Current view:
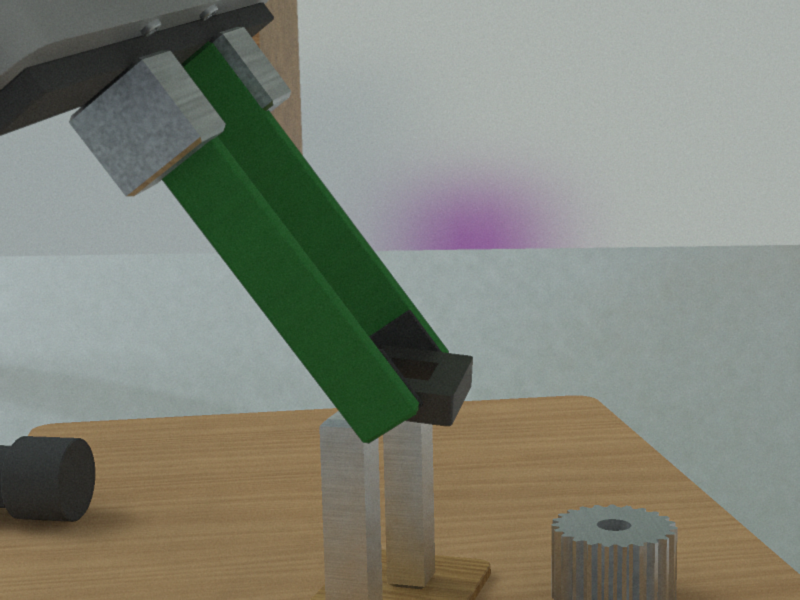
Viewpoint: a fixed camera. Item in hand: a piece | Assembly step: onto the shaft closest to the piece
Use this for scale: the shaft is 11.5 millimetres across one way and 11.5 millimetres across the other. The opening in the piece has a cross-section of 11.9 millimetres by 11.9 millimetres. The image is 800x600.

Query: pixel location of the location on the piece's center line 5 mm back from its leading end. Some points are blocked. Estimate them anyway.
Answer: (409,380)
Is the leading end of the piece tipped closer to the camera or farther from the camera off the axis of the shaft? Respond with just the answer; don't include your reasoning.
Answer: farther
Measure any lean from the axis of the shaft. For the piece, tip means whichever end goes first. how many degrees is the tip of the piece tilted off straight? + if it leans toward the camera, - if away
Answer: -10°
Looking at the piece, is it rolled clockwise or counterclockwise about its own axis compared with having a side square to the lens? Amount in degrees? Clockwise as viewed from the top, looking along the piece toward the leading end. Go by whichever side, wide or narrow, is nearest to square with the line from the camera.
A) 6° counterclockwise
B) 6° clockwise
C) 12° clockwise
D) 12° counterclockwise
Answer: C
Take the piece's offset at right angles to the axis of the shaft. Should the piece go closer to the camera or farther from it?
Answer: Farther
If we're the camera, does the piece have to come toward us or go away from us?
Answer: away from us
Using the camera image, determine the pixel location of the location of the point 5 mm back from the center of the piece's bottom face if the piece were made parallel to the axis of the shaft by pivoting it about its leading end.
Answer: (408,379)
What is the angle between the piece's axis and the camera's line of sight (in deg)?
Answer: 66°
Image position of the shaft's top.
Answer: (348,415)
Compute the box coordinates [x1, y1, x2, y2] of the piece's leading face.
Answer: [341, 372, 472, 427]
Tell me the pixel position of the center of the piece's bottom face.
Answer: (409,398)
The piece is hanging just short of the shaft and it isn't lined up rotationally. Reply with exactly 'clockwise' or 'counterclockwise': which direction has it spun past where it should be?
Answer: counterclockwise
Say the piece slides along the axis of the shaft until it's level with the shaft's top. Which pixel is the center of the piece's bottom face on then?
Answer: (409,419)
